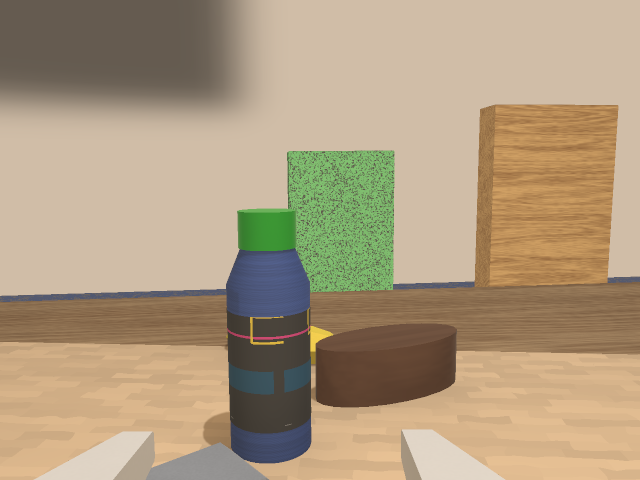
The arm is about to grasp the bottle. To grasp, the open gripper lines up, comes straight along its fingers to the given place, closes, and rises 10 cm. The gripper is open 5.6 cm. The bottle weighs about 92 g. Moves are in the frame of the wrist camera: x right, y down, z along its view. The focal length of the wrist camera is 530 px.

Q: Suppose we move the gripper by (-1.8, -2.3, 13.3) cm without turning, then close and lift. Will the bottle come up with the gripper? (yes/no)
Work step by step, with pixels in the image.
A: Open fingertips: (204, 288) and (321, 287)
Their height above the table: 8.0 cm
Way in: clear.
The fingers overlap it by 1.6 cm from their tips.
Width at the pads: 3.8 cm
Once gripped, the pads press on it about 10° from head-on.
Weight: about 92 g
Center of mass: (269, 341)
The pads can hold that.
Answer: yes

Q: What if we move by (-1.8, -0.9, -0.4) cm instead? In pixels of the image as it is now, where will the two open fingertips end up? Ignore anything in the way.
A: (66, 410) and (321, 408)

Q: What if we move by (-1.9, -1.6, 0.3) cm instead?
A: (79, 372) and (319, 370)

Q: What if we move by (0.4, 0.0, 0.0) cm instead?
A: (173, 444) and (420, 443)

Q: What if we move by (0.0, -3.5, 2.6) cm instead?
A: (183, 280) and (386, 279)

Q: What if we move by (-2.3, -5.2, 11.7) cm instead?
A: (184, 227) and (309, 227)

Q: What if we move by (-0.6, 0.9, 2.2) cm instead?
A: (156, 446) and (365, 444)
